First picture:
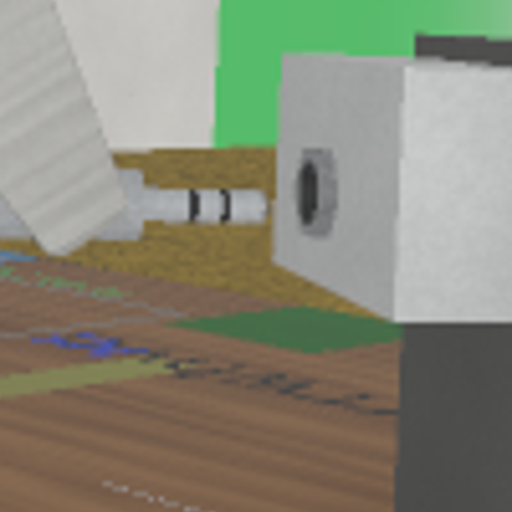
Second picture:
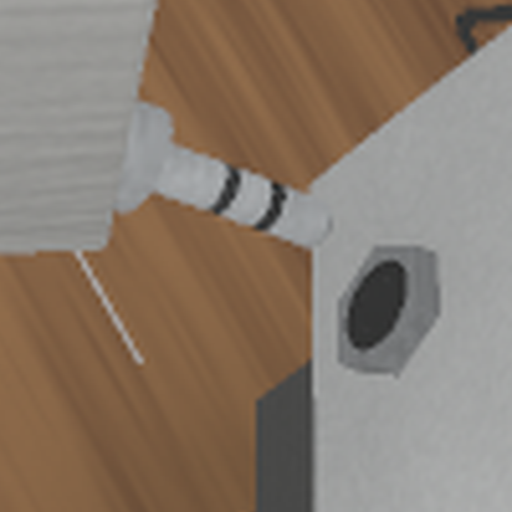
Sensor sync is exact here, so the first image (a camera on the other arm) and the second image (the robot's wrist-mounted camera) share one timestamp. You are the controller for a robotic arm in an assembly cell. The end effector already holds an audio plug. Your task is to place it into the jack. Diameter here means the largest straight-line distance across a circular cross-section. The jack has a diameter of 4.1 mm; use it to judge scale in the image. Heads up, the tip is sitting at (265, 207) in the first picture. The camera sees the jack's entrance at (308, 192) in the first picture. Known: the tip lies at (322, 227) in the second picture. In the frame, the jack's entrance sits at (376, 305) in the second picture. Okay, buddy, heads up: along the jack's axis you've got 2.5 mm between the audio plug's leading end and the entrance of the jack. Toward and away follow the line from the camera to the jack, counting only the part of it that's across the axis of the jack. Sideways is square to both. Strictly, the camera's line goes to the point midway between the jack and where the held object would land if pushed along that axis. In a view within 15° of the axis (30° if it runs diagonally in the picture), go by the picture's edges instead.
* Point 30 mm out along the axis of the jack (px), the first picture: (22, 185)
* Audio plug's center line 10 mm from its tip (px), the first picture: (174, 205)
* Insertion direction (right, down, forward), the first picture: [0.98, 0.04, 0.20]
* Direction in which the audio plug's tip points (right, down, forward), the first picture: [0.98, 0.04, 0.20]
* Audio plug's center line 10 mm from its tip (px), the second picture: (195, 179)
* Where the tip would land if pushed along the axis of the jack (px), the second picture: (353, 239)
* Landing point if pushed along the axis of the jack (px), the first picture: (287, 207)

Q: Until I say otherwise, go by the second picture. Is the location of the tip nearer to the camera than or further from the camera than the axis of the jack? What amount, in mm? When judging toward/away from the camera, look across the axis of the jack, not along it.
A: 6.5 mm further

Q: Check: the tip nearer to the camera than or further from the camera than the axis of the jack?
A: Further

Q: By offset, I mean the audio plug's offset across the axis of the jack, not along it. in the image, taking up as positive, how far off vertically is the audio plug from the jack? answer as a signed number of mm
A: +3.7 mm

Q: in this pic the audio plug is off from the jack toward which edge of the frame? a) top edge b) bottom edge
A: a
